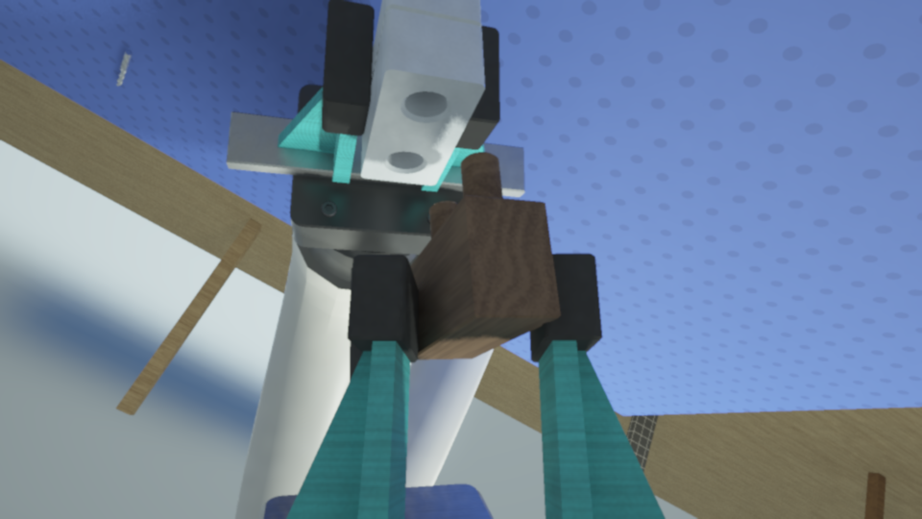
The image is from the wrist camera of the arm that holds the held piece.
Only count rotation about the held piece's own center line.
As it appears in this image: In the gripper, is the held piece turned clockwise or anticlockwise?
Clockwise
